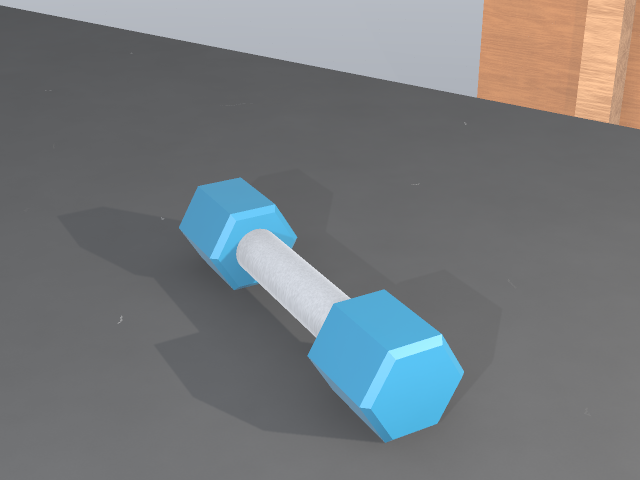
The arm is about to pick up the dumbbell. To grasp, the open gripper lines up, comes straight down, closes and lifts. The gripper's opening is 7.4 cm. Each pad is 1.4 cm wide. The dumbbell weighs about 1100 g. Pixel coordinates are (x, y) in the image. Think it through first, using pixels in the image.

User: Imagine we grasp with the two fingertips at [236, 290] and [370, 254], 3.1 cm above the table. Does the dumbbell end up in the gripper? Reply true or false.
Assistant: Way in: clear.
The fingers overlap it by 0.3 cm from their tips.
They meet a corner or a slope.
That's too steep for friction to hold.
Answer: false
